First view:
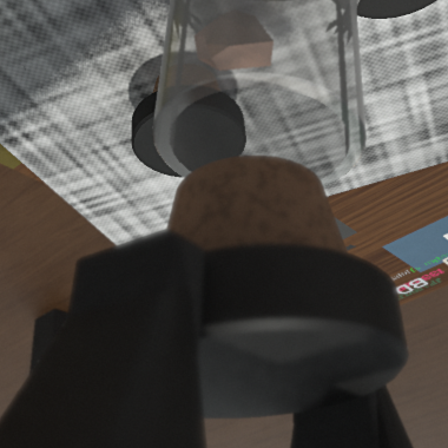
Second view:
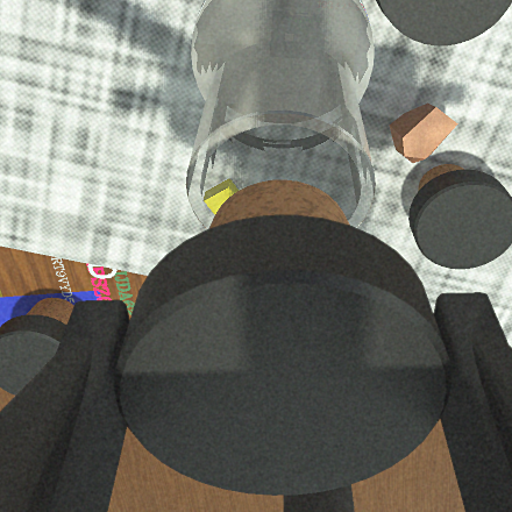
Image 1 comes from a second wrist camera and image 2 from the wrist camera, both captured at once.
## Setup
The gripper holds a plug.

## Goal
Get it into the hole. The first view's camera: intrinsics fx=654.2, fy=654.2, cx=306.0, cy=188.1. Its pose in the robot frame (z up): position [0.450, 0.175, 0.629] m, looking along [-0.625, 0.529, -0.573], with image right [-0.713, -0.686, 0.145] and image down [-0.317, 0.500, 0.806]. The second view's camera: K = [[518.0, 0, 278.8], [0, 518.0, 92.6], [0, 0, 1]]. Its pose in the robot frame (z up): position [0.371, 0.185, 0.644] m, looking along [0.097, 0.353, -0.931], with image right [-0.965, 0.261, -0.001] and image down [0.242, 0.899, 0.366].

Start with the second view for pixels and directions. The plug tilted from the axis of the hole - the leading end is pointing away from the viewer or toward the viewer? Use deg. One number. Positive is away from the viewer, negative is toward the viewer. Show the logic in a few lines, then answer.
Leading end at [279, 236]
30 mm back along its center line: [283, 393]
If it were straight, that would be at [277, 403]
The difference has a component of 9.9 px toward the viewer
At about 4.36 px/mm, that's 9.9 / 4.36 = 2.3 mm
Its tail end leans asin(2.3 / 30) = 4° that way, so its leading end points away from the viewer
Answer: 4
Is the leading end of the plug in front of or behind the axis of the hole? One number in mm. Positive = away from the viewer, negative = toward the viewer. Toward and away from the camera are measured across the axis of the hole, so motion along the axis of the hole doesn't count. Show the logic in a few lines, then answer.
The second view: leading end at [279, 236], hole at [280, 191]
The first view: leading end at [250, 198], hole at [260, 145]
Let g be the gap along the axis, d the offset away from the second view's camera, and s the offset to the right in the second view
s ≈ 0.0 mm
In the second view it looks 8.1 mm out along the axis: 0.65 g + 0.76 d = 8.1
In the first view it looks -1.4 mm across the axis (right is positive): -0.82 d + 0.57 s = -1.4
Solving: g = 10.5 mm, d = 1.7 mm
Answer: 1.7
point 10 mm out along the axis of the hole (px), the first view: [258, 193]
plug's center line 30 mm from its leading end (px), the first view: [260, 372]
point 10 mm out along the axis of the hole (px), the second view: [280, 228]
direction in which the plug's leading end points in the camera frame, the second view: [-0.02, -0.43, 0.90]
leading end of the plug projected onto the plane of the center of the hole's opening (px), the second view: [280, 198]
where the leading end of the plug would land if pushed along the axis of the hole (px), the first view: [252, 148]
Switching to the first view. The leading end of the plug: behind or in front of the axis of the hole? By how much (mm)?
behind, 1.0 mm
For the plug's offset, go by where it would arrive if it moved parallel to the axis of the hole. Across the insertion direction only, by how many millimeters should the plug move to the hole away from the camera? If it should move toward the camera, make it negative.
-1.0 mm
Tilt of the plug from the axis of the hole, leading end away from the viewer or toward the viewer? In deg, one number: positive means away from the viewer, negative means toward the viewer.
1
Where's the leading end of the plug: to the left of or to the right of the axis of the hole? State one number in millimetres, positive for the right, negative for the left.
-1.4
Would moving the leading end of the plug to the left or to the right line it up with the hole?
right
